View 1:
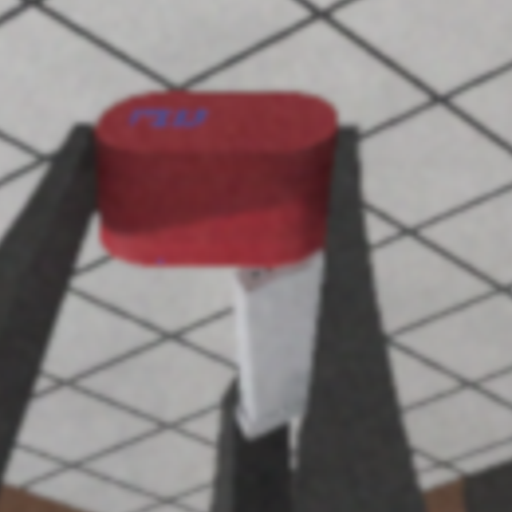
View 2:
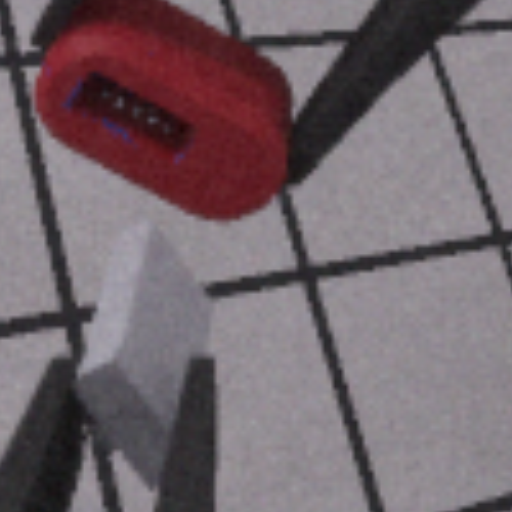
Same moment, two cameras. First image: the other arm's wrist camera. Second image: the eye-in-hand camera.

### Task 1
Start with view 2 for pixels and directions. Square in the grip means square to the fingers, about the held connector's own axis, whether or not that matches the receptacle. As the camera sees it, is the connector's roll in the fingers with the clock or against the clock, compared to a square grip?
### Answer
against the clock
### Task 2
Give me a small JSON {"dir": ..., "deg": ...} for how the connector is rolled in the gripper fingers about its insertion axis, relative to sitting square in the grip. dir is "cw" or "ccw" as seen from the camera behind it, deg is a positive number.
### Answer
{"dir": "ccw", "deg": 30}
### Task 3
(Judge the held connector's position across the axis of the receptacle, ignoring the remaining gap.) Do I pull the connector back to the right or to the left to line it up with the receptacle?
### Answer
left
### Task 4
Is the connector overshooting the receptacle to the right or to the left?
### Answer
right
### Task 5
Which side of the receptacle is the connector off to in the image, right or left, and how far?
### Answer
Right, 7.5 mm
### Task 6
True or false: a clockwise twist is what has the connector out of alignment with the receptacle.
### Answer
True
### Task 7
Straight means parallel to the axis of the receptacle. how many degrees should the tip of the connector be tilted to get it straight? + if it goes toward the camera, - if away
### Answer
-6°
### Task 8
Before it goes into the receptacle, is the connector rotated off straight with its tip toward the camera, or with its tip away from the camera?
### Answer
It's rotated with its tip toward the camera.
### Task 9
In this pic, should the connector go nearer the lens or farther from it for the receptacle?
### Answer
Nearer
